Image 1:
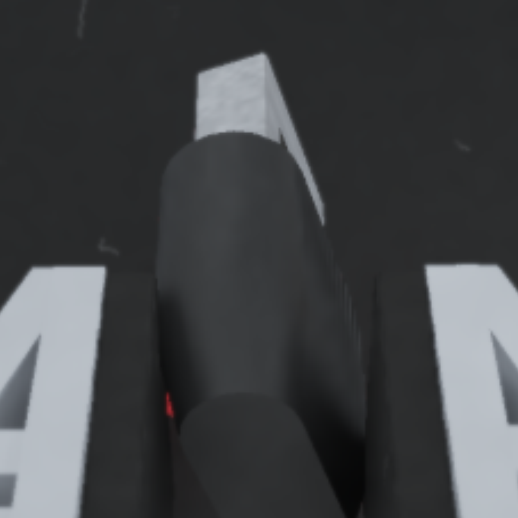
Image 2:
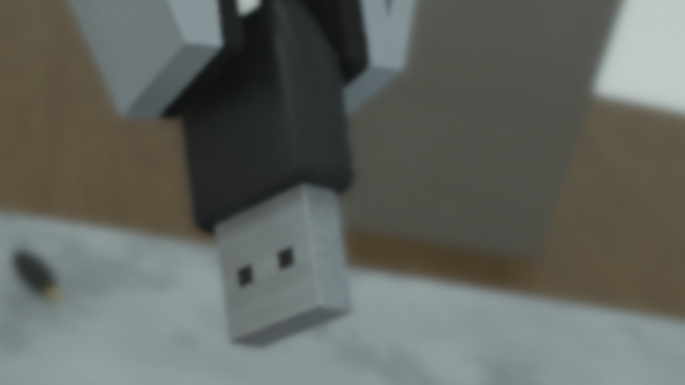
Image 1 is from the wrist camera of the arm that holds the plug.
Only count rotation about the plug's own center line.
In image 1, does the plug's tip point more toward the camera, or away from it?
Away
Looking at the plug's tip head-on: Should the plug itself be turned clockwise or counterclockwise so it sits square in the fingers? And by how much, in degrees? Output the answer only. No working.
Counterclockwise, 18.5°
